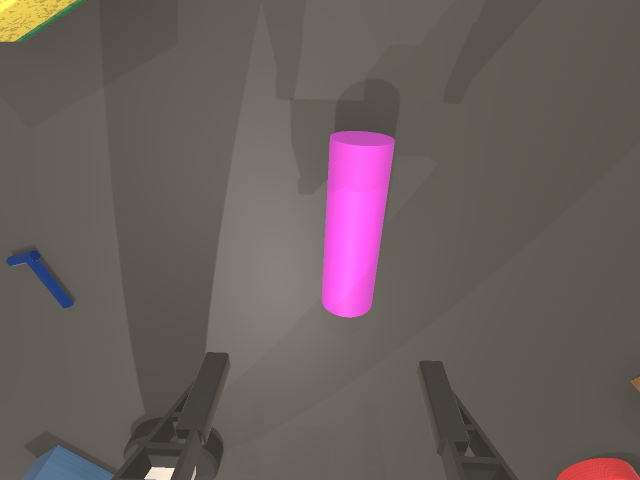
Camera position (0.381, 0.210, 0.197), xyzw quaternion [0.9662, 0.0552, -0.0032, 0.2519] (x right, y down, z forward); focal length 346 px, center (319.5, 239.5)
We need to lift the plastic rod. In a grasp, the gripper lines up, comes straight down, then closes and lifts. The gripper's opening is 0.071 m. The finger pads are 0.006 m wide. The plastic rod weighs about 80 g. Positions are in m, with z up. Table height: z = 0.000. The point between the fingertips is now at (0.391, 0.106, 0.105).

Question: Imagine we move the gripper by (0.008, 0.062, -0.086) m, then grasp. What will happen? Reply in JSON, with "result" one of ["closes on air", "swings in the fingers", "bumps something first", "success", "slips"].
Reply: {"result": "success"}

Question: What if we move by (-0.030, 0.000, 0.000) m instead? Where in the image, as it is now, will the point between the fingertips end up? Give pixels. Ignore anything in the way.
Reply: (244, 355)

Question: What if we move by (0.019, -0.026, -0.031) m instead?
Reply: (356, 355)

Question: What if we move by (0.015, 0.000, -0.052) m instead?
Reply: (355, 285)

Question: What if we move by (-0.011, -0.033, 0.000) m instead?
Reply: (288, 414)
